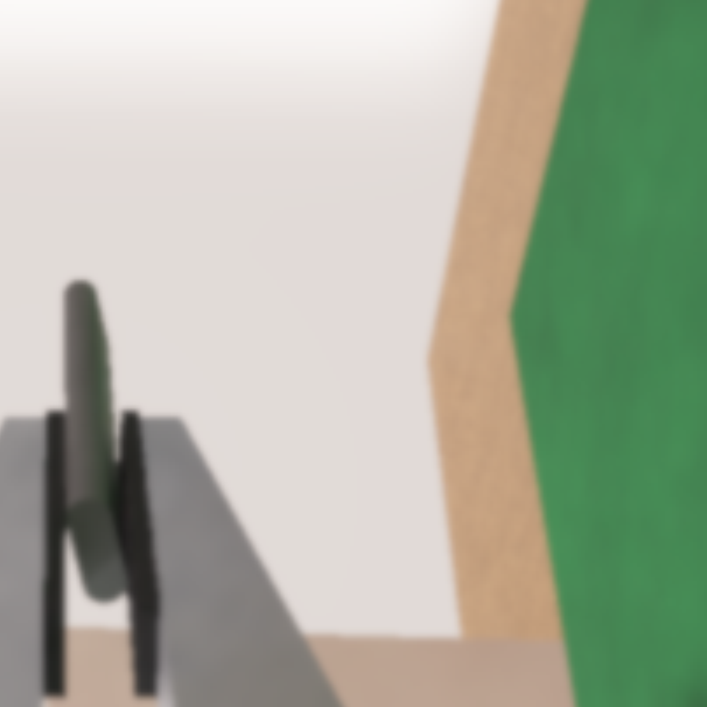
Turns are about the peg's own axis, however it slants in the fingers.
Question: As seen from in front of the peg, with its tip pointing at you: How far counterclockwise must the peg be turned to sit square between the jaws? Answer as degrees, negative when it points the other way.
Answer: 13
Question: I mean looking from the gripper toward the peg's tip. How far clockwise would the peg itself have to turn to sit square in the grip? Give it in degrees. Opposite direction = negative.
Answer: 13
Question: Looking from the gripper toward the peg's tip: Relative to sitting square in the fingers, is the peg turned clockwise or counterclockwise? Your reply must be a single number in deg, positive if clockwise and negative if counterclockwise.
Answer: -13
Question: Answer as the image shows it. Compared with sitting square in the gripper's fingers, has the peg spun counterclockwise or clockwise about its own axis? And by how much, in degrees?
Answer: counterclockwise, 13°
